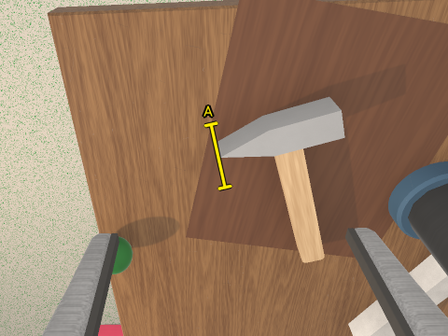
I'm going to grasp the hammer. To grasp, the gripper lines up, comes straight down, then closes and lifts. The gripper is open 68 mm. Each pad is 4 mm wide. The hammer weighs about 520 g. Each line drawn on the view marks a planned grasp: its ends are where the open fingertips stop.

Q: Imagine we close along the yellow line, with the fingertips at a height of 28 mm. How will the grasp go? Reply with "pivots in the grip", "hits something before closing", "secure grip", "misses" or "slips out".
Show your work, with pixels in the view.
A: Open fingertips: [211, 124] and [224, 187]
Way in: clear.
Between the pads: nothing. They close 4 mm short of it.
Answer: misses
